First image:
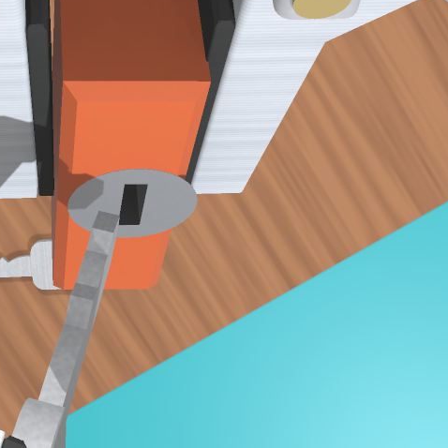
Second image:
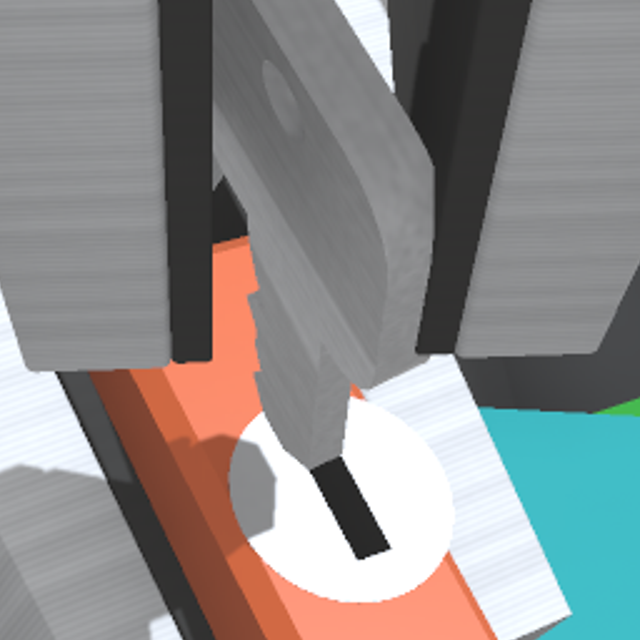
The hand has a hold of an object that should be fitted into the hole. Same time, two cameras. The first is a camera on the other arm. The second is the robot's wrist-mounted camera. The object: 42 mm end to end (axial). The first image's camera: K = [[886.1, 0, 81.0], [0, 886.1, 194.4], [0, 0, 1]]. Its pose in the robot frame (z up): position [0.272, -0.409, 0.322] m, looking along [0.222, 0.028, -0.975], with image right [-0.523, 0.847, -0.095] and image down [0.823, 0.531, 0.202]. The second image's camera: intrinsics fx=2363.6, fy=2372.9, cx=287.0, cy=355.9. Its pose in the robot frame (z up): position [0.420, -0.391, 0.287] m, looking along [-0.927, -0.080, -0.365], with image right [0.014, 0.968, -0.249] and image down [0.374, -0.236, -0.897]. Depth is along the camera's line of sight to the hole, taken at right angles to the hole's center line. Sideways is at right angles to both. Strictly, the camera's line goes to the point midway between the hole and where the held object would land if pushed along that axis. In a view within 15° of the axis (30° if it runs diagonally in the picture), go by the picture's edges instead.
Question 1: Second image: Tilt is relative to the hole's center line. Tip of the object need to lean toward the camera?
Yes
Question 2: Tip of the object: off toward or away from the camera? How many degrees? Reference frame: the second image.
Away, 14°
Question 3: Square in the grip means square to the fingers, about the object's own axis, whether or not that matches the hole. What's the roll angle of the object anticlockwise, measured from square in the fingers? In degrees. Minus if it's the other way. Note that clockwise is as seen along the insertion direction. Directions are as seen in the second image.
25
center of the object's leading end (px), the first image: [108, 219]
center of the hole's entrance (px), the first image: [132, 205]
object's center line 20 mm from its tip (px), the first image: [56, 399]
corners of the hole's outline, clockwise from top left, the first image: [124, 183], [148, 183], [139, 224], [117, 224]
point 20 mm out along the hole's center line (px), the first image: [146, 379]
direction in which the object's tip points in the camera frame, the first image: [0.26, -0.81, 0.52]
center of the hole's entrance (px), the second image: [342, 495]
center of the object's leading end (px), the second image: [290, 424]
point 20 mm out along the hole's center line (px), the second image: [456, 317]
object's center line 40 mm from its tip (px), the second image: [317, 61]
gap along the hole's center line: 4 mm
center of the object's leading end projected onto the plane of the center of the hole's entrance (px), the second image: [270, 457]
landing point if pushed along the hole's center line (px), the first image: [106, 186]
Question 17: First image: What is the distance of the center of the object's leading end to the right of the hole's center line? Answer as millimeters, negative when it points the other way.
-3
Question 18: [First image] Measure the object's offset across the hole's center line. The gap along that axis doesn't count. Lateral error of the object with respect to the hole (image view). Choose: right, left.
Left
